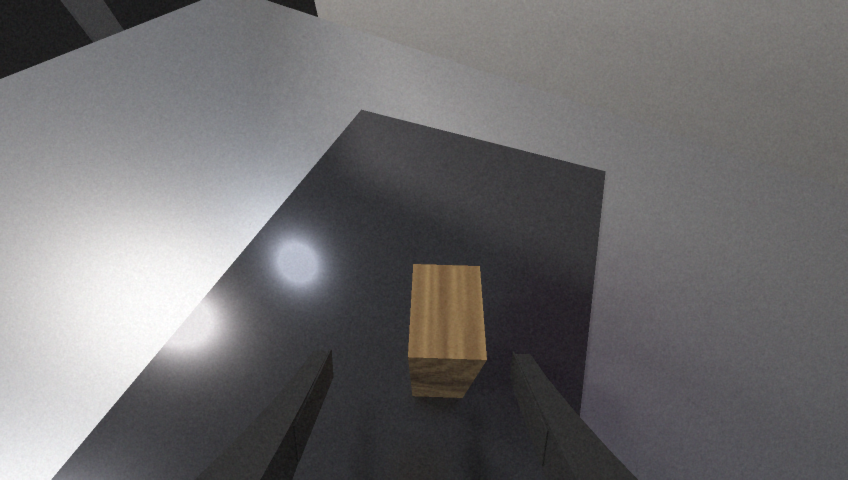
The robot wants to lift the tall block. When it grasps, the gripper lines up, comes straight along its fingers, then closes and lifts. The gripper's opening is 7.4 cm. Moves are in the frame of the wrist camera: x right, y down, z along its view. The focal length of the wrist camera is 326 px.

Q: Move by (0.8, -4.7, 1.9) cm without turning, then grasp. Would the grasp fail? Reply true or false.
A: false

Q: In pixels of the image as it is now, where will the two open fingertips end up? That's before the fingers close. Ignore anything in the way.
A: (360, 248) and (516, 250)
